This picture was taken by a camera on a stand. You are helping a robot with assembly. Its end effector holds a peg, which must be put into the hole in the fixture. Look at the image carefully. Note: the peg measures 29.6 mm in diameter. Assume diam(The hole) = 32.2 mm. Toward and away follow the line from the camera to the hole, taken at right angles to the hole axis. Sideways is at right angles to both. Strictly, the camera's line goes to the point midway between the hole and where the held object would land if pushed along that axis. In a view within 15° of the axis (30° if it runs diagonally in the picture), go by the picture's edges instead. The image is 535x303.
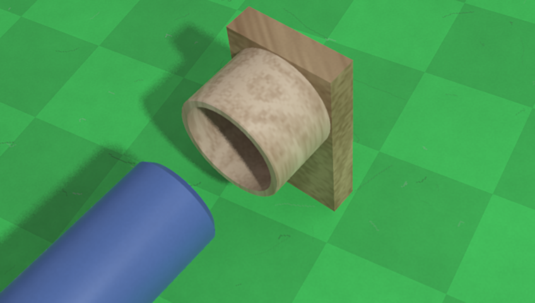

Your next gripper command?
It's lined up and straight, so slide it straight in.
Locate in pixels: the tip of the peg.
[180, 196]
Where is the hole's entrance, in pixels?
[228, 150]
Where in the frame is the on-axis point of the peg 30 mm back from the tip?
[102, 273]
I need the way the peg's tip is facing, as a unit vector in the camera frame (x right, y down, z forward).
[0.63, -0.65, 0.42]
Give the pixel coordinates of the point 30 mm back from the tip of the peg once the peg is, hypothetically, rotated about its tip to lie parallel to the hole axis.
[102, 273]
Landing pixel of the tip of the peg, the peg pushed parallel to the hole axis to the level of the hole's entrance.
[228, 149]
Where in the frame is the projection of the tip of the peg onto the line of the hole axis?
[180, 197]
